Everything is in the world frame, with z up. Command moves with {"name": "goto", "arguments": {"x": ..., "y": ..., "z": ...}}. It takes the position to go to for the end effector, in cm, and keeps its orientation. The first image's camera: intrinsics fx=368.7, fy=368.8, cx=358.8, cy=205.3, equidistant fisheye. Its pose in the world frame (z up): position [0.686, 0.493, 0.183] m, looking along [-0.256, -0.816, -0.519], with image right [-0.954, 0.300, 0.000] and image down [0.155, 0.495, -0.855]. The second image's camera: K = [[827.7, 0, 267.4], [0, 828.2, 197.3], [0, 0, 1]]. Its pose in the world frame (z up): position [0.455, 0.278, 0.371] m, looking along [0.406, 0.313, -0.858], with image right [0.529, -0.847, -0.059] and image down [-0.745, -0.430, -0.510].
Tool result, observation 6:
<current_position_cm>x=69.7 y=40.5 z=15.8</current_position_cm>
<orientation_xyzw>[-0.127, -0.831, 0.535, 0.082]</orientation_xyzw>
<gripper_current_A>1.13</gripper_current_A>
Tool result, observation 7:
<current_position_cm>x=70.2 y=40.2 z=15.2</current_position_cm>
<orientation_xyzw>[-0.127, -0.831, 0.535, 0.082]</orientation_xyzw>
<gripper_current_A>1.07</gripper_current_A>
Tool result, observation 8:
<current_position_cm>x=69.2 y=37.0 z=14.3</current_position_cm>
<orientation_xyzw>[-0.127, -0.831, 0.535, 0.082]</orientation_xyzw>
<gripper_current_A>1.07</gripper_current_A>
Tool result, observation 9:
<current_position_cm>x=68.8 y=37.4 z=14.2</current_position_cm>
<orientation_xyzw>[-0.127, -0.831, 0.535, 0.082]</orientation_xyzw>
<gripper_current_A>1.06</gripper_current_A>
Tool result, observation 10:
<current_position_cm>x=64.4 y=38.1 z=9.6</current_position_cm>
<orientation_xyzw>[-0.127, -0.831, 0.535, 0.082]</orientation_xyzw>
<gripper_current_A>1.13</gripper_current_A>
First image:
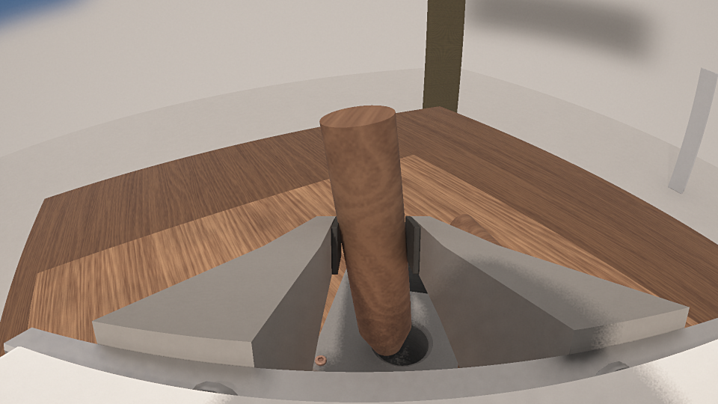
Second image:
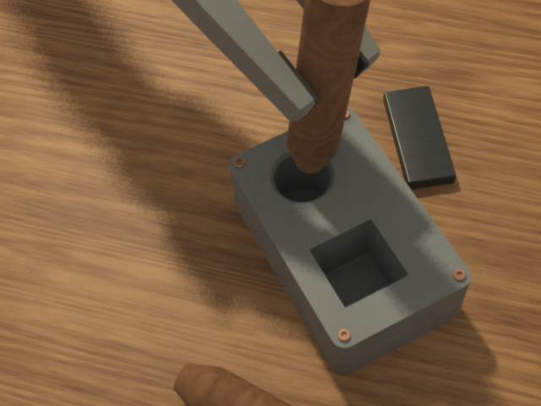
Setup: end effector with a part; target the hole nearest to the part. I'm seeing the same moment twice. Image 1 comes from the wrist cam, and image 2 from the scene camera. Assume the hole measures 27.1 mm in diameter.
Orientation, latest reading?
[-0.127, -0.831, 0.535, 0.082]
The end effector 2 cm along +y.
{"name": "goto", "arguments": {"x": 64.4, "y": 40.1, "z": 9.6}}
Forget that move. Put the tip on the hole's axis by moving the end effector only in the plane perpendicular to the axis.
{"name": "goto", "arguments": {"x": 63.6, "y": 38.1, "z": 9.6}}
